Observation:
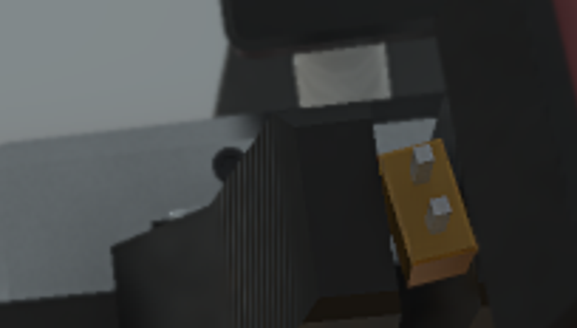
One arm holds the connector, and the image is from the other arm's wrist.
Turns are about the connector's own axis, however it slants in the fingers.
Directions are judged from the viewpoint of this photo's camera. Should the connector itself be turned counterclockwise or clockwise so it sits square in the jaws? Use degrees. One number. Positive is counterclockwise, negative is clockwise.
-9
